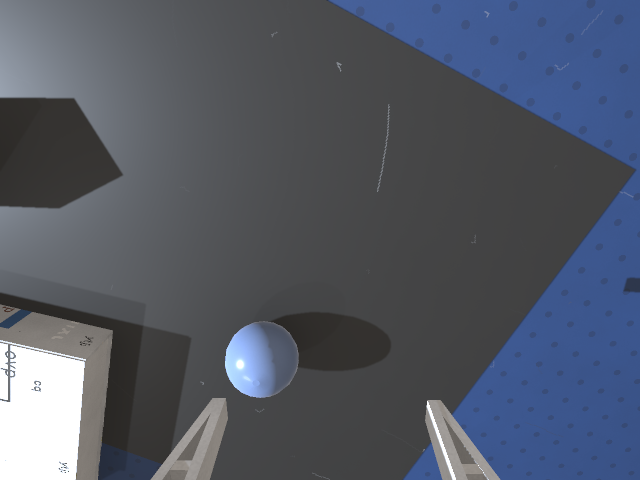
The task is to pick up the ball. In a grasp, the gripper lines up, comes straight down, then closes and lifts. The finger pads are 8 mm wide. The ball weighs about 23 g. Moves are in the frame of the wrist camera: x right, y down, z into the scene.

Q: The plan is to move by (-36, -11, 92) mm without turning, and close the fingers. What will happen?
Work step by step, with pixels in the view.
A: Open fingertips: (200, 315) and (313, 316)
Their height above the table: 24 mm
Way in: clear.
Between the pads: nothing. They close 5 mm to the side of it.
Answer: The fingers miss it, and close on air.

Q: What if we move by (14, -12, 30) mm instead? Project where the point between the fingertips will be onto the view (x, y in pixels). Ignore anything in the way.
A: (360, 345)

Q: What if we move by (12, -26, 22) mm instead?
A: (358, 313)
